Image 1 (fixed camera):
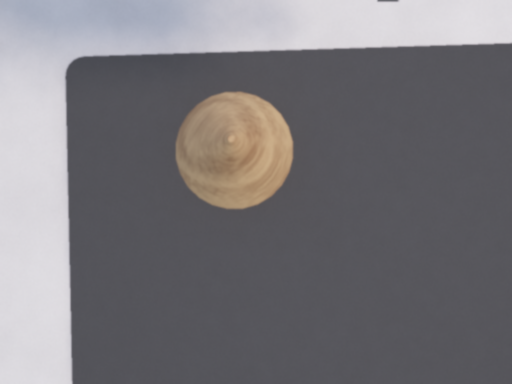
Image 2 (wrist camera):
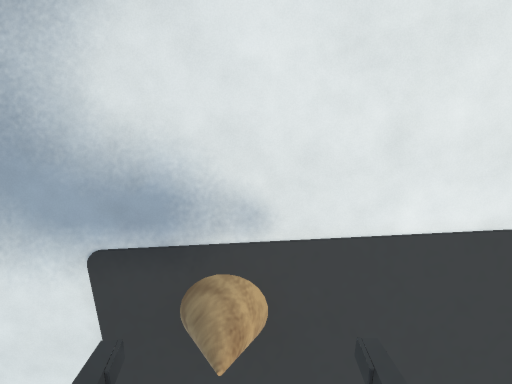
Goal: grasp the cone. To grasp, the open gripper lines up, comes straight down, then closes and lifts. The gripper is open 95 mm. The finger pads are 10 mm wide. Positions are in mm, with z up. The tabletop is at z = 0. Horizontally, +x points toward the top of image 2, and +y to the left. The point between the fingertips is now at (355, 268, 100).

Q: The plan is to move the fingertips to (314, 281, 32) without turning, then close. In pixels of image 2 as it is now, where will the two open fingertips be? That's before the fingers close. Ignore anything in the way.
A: (143, 324) and (298, 323)

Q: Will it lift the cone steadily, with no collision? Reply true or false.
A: false
